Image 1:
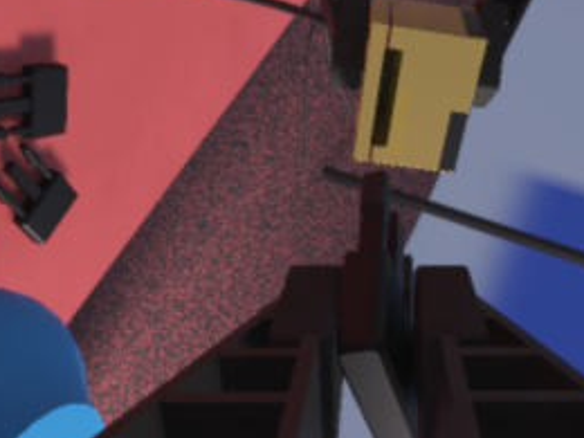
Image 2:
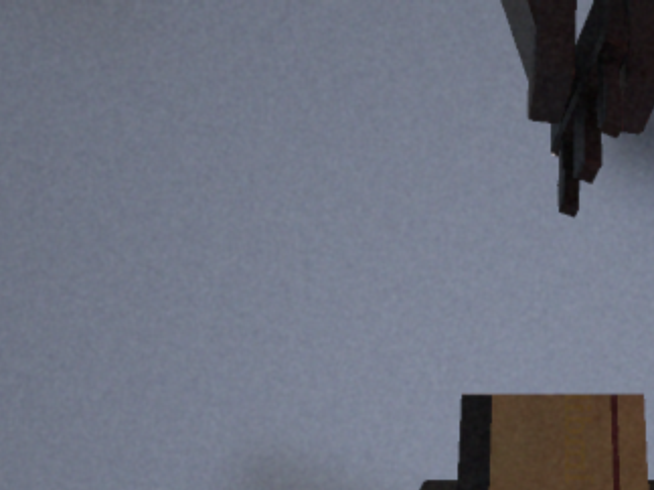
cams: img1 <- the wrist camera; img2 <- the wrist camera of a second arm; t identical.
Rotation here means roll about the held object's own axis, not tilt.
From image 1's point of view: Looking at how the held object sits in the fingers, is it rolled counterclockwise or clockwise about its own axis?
counterclockwise

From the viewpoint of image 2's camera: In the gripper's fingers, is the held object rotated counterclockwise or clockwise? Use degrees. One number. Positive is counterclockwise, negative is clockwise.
-14

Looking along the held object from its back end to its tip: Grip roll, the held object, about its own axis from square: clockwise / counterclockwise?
counterclockwise

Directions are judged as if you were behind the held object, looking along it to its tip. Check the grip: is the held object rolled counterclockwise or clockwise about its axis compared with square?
counterclockwise
